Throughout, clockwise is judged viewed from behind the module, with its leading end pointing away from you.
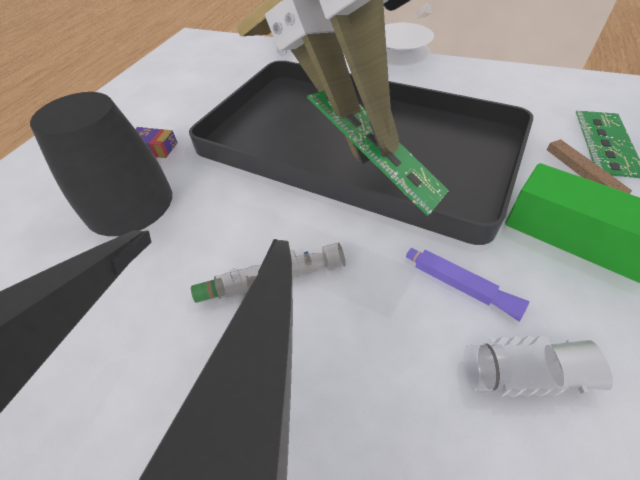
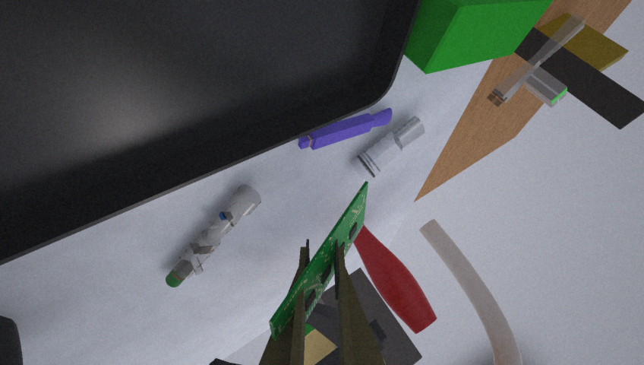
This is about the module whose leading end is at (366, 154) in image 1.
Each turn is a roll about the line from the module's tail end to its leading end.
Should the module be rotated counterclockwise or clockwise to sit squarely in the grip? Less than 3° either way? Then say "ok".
Counterclockwise
